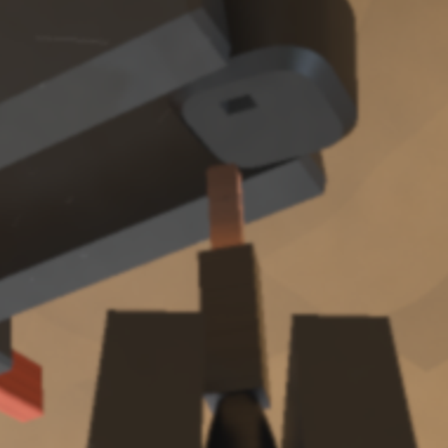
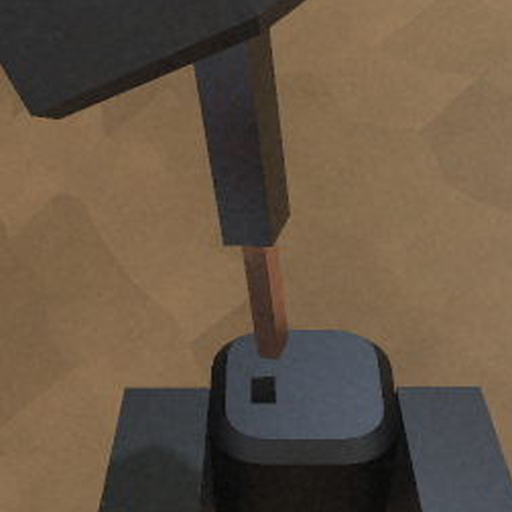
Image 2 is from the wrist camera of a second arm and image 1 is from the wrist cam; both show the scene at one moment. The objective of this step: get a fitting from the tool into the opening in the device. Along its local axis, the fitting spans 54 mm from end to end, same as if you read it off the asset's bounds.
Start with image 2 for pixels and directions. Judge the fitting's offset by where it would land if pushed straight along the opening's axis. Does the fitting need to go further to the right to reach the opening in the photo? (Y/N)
N
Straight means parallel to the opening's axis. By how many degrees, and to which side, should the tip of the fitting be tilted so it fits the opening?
7° to the left
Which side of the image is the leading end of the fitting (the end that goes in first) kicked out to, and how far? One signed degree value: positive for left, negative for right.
-7°
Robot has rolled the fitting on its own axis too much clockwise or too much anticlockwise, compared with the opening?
clockwise
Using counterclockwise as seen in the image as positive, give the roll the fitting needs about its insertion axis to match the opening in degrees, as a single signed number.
15
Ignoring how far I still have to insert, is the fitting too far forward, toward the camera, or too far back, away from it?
It's too far forward.
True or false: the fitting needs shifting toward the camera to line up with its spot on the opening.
False
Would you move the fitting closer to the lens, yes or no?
No
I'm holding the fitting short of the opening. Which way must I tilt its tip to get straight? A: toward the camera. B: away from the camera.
B
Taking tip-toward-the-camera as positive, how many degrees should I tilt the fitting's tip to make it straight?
-8 degrees
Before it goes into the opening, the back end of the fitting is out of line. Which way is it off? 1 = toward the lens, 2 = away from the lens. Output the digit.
2
